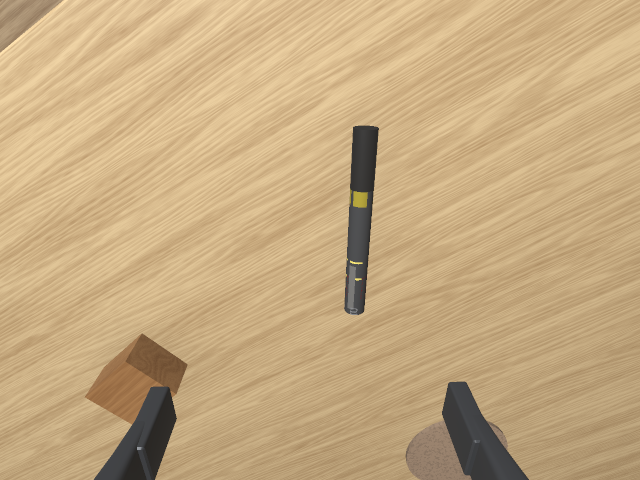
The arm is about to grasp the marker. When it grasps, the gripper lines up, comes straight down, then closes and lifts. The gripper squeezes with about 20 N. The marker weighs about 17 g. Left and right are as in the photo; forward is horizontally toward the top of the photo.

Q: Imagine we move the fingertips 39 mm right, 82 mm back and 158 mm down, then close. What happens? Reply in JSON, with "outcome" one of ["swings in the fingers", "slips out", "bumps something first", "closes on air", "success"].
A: {"outcome": "success"}

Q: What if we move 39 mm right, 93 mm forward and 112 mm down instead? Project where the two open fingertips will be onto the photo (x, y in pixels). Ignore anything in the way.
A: (295, 72) and (477, 73)

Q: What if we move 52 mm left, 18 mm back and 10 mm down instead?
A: (47, 418) and (290, 413)

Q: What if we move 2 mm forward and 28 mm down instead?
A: (195, 339) and (422, 336)

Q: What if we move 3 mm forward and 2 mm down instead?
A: (174, 389) and (443, 384)
